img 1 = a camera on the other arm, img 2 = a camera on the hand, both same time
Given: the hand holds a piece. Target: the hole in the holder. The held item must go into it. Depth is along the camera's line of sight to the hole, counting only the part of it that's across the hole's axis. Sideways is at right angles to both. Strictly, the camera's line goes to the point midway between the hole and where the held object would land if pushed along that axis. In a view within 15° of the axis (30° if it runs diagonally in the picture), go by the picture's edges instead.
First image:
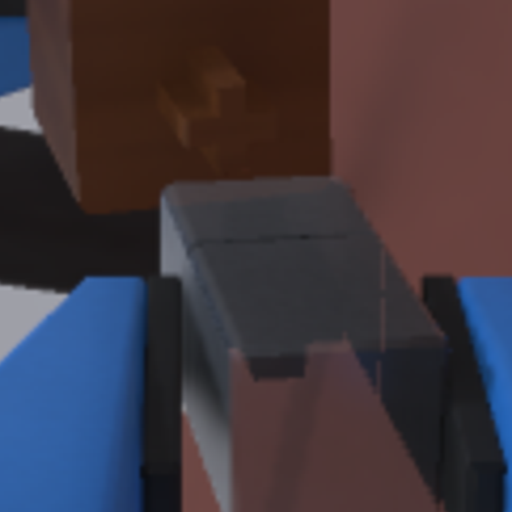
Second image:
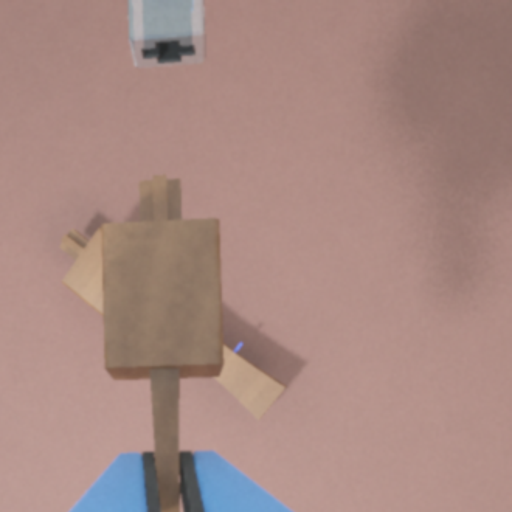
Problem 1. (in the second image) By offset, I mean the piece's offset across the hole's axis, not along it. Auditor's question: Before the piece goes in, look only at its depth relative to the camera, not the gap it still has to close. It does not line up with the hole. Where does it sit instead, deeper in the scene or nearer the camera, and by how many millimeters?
Deeper in the scene, 2 mm
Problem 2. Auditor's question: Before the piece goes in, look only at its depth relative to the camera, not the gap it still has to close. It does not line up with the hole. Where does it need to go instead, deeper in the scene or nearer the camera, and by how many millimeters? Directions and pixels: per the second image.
Nearer the camera, 2 mm
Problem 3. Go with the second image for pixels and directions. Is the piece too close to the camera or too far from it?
Too far
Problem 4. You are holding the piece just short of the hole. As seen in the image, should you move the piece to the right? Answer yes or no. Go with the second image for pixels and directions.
Yes
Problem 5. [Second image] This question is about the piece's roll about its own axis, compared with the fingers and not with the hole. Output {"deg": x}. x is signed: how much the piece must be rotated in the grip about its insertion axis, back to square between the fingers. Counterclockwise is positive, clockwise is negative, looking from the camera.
{"deg": -4}
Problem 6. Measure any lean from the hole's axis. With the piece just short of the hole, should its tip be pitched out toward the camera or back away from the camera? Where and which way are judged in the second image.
Out toward the camera
